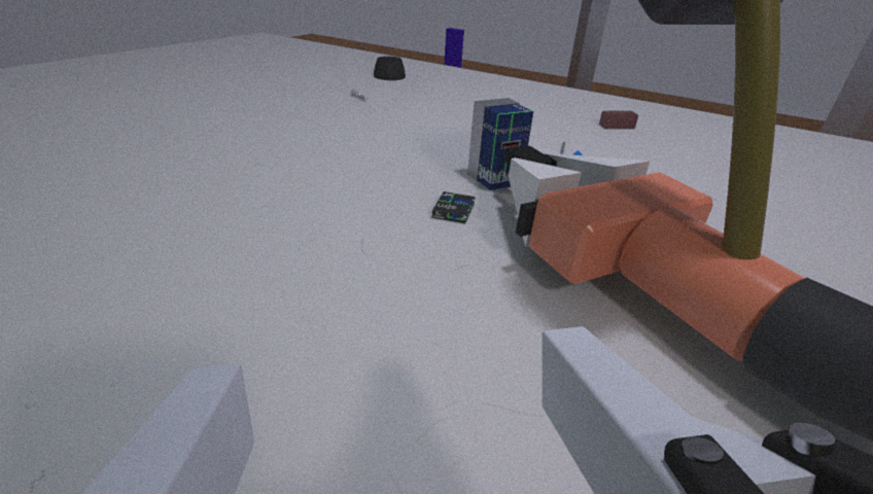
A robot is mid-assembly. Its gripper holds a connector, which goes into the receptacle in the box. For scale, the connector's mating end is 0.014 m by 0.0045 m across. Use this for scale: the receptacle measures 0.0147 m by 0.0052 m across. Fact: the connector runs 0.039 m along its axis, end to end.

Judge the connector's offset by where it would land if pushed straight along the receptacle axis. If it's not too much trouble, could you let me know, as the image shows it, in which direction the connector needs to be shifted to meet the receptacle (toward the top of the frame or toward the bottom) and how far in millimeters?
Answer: Toward the top of the frame, 2 mm
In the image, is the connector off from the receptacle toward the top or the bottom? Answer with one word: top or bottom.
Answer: bottom
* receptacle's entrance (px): (510, 145)
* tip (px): (510, 148)
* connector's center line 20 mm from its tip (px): (525, 158)
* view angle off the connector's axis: 38°
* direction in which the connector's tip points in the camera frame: [-0.40, -0.50, 0.77]
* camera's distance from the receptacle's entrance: 34.8 cm
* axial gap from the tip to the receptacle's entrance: 2 mm
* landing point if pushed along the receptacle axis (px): (509, 148)
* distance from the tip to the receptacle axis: 2 mm
